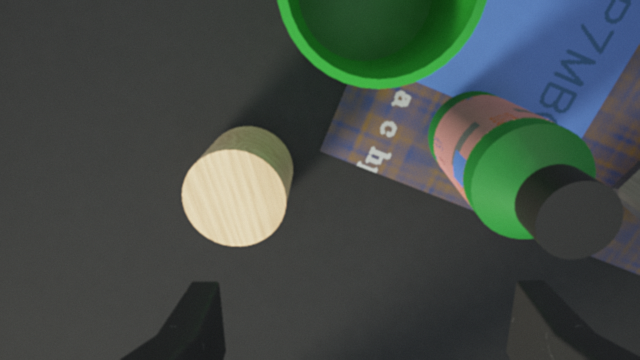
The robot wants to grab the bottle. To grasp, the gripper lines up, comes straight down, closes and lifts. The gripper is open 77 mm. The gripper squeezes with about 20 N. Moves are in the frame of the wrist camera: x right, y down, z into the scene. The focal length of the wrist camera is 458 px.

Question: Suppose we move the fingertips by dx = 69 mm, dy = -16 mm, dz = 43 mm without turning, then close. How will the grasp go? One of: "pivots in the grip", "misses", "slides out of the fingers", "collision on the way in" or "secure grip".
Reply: secure grip
